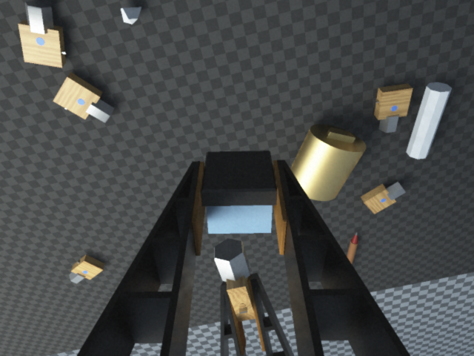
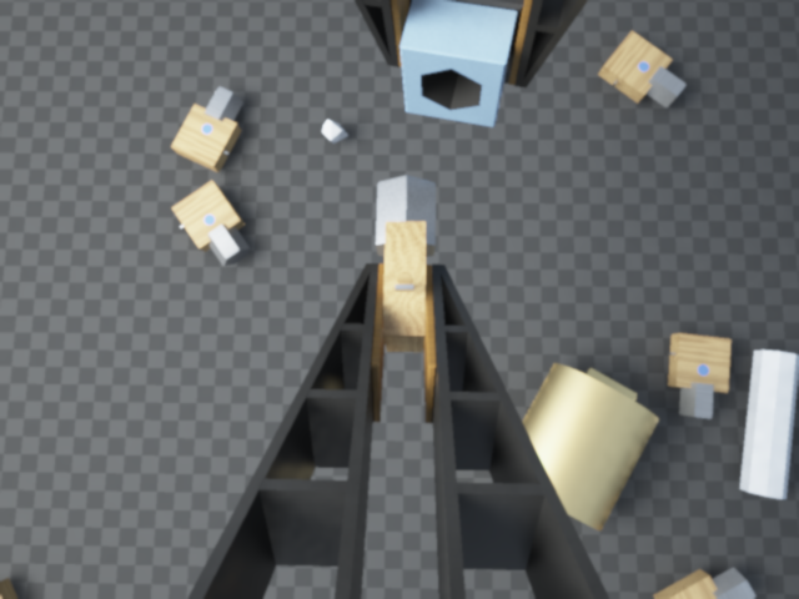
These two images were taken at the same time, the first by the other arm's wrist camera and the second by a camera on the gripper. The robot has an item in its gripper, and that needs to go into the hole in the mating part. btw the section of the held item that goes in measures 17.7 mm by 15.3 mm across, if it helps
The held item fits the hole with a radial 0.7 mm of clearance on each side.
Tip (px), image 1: (228, 249)
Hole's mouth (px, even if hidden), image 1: (239, 212)
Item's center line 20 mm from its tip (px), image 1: (236, 274)
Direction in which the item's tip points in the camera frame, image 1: [-0.22, -0.81, -0.55]
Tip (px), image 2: (406, 188)
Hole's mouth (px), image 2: (450, 90)
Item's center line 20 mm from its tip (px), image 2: (405, 258)
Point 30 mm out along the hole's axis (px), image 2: (427, 189)
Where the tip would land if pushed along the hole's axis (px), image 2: (429, 97)
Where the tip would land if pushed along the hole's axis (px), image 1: (226, 205)
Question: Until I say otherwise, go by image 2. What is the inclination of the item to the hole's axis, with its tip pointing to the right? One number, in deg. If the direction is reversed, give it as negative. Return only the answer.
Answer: -12
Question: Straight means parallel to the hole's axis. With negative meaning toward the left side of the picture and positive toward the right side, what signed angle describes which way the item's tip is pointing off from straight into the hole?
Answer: -12°
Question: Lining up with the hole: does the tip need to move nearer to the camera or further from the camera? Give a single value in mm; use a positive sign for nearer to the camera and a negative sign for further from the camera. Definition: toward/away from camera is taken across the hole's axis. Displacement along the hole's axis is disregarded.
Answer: 6
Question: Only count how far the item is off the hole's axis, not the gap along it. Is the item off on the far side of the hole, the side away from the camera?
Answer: Yes
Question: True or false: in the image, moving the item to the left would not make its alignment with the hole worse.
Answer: False
